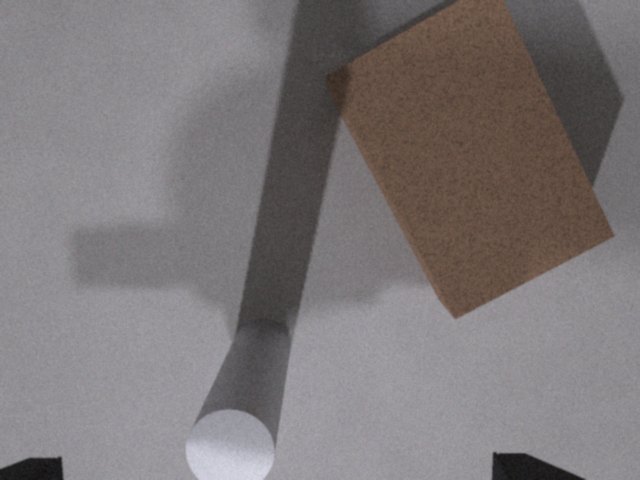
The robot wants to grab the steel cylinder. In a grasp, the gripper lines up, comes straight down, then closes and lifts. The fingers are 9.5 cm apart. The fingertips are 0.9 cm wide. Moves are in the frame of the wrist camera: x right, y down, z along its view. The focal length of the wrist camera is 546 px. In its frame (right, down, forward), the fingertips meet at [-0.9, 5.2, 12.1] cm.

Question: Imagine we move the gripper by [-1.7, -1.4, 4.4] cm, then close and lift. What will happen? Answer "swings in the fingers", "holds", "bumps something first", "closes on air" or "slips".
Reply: slips

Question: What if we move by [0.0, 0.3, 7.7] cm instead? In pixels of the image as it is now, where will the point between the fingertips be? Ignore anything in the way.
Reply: [294, 390]

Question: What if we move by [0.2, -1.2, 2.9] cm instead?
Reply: [291, 382]

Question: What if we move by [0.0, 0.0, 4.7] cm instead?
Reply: [289, 407]

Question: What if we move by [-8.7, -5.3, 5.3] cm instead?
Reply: [17, 235]

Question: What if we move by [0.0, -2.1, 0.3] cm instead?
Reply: [278, 373]
